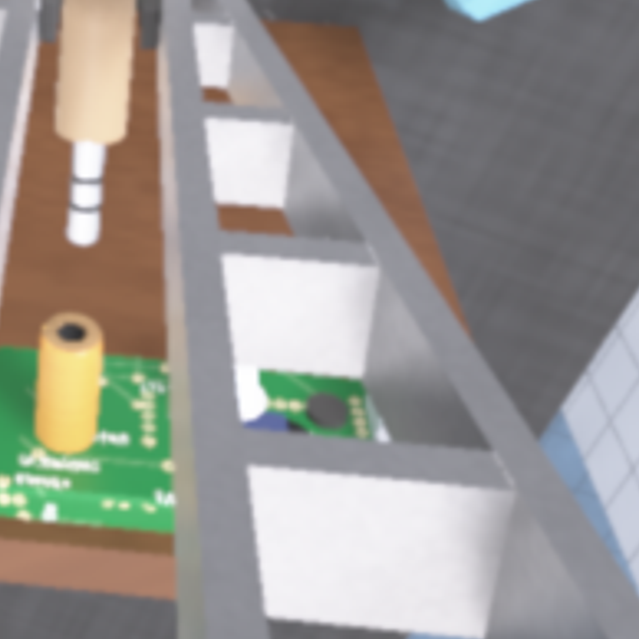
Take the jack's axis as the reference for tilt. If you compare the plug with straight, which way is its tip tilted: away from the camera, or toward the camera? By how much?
Toward the camera, 7 degrees

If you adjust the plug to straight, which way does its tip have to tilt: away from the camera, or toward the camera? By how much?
Away from the camera, 7 degrees
